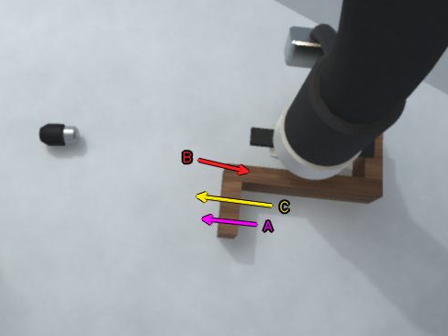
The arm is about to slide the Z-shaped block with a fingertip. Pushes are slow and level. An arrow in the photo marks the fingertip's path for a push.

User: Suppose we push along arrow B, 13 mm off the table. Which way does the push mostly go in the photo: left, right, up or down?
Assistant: right

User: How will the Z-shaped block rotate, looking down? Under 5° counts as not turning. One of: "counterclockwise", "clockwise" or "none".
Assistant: none
